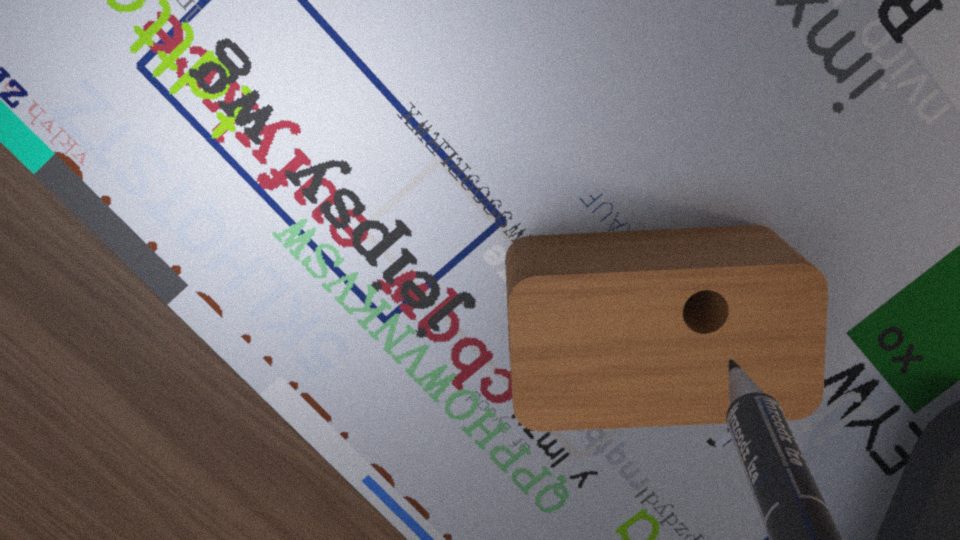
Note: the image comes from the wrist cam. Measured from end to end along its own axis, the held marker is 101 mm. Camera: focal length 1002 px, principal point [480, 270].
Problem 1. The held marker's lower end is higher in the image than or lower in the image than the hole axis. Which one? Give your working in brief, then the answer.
Leading end at [731, 361], hole at [705, 312]
Gap along the axis ≈ 38.3 mm
Pushed straight in, it lands at [695, 307]
Its miss has a component of 4.4 px toward the top of the picture
Scale that way ≈ 3.71 px/mm
Offset = 4.4 / 3.71 = 1.2 mm
Answer: Higher

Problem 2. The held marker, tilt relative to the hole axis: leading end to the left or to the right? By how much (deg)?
1° right

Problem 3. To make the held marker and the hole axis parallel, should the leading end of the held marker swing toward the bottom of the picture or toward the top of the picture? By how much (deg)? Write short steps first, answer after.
Leading end at [731, 361]
50 mm back along its center line: [790, 503]
If it were straight, that would be at [799, 466]
The difference has a component of 39.2 px toward the bottom of the picture
At about 5.25 px/mm, that's 39.2 / 5.25 = 7.5 mm
Its tail end leans asin(7.5 / 50) = 9° that way, so its leading end points toward the top of the picture
Answer: 9° down
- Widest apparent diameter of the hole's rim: 47 px
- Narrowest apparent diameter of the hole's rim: 43 px
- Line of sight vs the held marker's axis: 32°
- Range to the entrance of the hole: 26.4 cm
